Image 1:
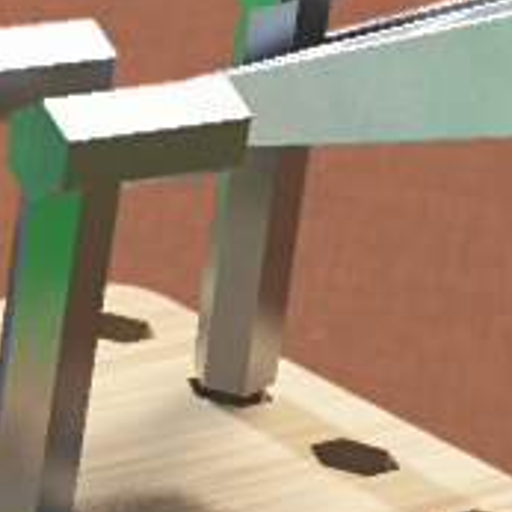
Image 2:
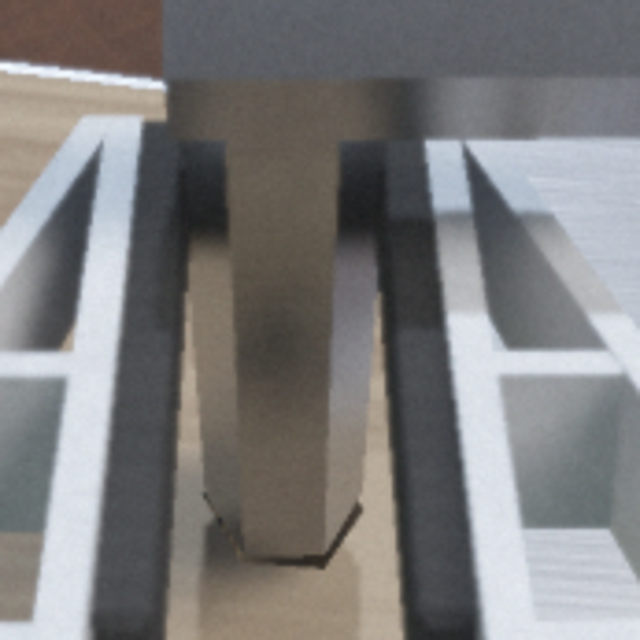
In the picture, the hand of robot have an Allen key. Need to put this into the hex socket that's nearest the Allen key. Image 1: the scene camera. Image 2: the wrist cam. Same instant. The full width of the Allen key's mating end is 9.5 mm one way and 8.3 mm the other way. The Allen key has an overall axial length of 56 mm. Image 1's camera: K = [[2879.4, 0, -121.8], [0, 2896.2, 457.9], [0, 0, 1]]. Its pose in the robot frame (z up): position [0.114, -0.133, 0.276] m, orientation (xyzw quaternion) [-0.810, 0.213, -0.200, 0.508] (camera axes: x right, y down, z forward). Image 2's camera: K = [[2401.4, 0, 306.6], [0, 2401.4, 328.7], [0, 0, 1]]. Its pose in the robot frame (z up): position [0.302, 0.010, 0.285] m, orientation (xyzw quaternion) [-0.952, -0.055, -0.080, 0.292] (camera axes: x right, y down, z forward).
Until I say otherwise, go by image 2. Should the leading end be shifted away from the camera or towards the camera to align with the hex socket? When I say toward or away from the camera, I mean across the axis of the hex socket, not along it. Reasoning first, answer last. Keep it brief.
Image 2: leading end at (283, 495), hex socket at (283, 502)
Image 1: leading end at (233, 377), hex socket at (229, 389)
Let g be the gap along the axis, d the offset away from image 2's camera, and s the offset to the right in image 2
s ≈ -0.1 mm
In image 2 it looks 0.4 mm out along the axis: 0.52 g + 0.86 d = 0.4
In image 1 it looks 1.5 mm out along the axis: 0.93 g + 0.32 d + 0.18 s = 1.5
Solving: g = 1.9 mm, d = -0.7 mm
Answer: Away
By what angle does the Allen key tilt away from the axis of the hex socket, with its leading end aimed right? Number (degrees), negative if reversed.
8
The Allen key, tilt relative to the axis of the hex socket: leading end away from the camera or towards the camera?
Away
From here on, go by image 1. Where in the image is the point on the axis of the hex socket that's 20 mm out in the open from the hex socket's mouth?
(258, 218)
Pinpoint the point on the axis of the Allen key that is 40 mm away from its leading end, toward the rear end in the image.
(277, 51)
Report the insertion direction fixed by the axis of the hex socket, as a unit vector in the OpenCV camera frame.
[-0.11, 0.91, 0.40]
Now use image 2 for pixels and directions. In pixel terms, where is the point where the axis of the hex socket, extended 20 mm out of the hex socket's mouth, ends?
(348, 324)
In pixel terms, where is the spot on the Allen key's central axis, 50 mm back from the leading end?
(281, 35)
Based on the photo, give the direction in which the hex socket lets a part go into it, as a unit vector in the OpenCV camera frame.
[-0.18, 0.55, 0.82]
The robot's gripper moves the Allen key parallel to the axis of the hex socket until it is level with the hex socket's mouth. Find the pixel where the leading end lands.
(278, 510)
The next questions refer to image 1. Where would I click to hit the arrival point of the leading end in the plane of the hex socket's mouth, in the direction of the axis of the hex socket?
(231, 392)
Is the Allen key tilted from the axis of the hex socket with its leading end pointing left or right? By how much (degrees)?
Right, 2°
